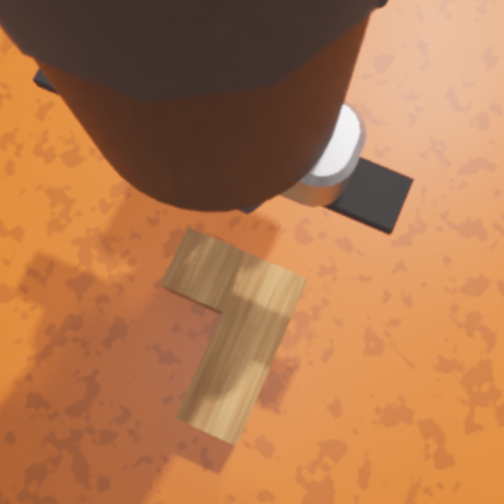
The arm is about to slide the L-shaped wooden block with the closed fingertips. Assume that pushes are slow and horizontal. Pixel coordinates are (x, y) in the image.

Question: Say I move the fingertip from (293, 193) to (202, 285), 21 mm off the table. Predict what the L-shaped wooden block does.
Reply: It slides, and turns counterclockwise by about 15° (seen from above).
